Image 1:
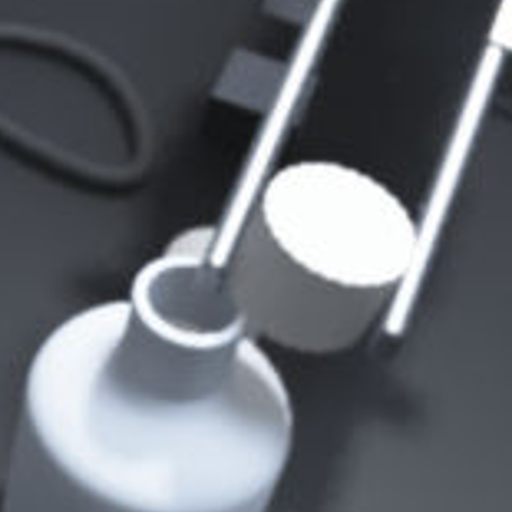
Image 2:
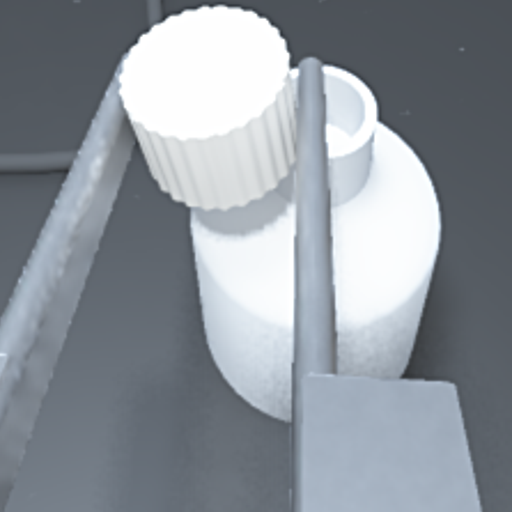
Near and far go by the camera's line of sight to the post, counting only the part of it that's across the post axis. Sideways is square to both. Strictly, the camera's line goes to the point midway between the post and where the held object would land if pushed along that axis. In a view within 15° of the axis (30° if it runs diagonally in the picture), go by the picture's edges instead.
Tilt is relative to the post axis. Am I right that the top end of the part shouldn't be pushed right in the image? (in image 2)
No
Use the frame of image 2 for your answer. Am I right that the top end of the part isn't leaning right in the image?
Yes
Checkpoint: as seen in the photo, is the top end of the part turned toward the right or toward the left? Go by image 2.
left
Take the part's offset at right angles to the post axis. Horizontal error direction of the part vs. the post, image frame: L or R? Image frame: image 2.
L
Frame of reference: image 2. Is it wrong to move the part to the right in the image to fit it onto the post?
No
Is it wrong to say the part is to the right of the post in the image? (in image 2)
Yes
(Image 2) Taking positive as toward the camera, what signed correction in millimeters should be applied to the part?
-9 mm
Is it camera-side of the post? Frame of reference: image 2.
Yes.
